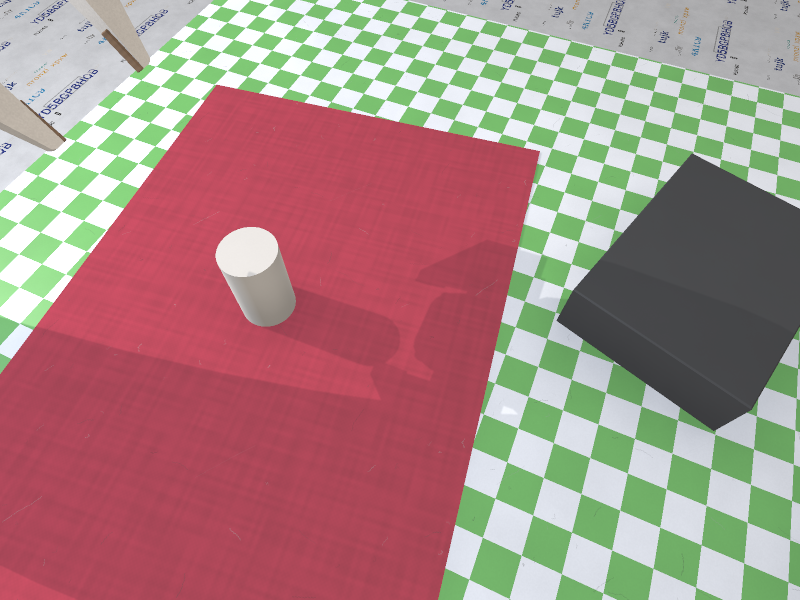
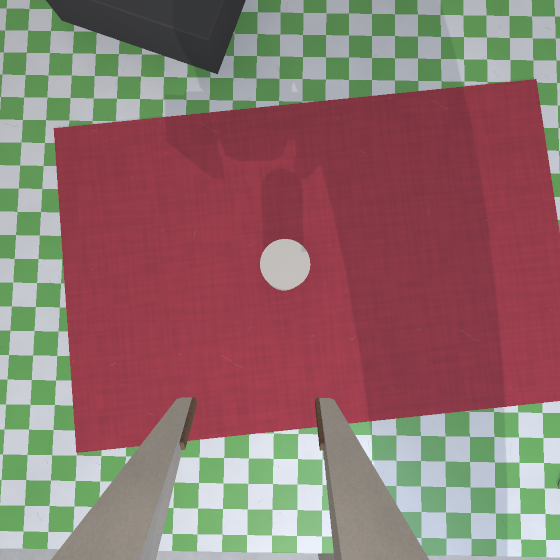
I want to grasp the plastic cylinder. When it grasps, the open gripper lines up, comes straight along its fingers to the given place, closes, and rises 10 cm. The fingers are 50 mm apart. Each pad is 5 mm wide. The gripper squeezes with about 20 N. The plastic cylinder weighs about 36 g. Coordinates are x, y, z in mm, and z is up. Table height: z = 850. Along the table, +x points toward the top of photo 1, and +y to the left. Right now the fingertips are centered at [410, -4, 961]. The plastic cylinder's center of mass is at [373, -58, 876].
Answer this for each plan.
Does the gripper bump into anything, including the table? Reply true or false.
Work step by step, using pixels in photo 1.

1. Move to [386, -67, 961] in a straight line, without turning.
Path of the gripper's tip: [104, 104] to [238, 143]
Height above the table: 111 mm to 111 mm
Nothing is in the way.
Answer: false
